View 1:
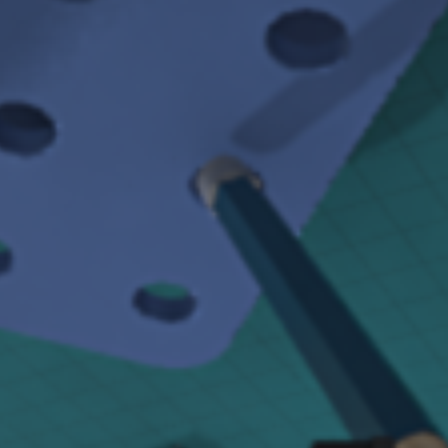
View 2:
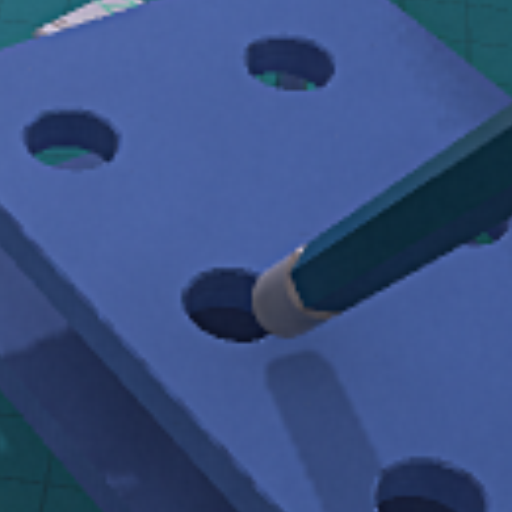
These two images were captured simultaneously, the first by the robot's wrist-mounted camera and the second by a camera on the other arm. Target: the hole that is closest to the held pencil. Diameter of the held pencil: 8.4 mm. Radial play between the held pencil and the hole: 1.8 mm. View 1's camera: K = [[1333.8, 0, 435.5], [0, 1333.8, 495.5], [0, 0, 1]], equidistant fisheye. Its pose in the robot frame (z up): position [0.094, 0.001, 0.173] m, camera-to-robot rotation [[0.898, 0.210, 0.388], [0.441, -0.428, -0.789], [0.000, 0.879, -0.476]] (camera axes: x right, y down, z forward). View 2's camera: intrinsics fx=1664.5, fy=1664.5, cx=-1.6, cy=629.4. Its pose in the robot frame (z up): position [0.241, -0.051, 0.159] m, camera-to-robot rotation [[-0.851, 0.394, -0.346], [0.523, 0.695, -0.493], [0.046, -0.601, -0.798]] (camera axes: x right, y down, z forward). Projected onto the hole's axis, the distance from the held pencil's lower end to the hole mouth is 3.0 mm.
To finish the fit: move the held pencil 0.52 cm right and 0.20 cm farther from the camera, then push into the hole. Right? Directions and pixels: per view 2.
Not yet. That move goes the wrong way. Tilt the held pencil's back end 19° left and 30° farther from the camera, pivoting on its leading end. Shift the held pencil 0.52 cm left and 0.20 cm farther from the camera. Then push it straight in.

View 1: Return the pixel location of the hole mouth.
(227, 187)

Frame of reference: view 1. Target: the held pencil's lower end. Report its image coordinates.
(222, 178)

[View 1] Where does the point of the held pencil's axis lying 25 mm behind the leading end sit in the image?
(258, 230)

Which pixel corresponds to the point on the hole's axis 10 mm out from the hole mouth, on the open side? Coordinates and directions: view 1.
(221, 234)

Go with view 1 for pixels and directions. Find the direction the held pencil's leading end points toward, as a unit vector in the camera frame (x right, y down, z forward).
[-0.34, -0.51, 0.79]

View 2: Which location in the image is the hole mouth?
(236, 303)

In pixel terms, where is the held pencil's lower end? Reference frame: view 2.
(282, 304)

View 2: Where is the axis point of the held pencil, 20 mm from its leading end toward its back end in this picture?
(362, 254)

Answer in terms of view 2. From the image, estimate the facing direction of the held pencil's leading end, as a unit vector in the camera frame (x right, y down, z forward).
[-0.24, 0.06, 0.97]

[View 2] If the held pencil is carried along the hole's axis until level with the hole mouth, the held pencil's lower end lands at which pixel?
(277, 324)

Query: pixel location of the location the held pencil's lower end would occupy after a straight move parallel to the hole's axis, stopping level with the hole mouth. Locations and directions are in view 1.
(224, 164)
